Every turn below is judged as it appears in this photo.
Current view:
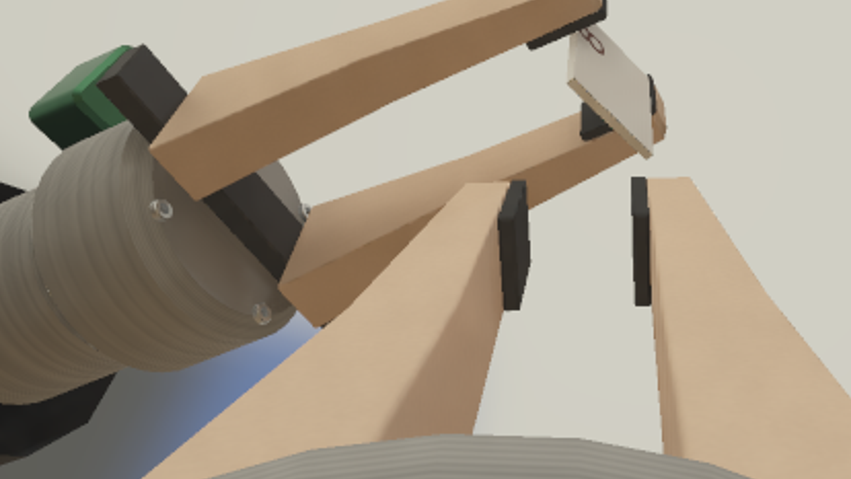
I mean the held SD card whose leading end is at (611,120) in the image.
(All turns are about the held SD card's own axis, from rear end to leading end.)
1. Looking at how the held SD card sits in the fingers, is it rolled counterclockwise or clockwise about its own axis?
Counterclockwise
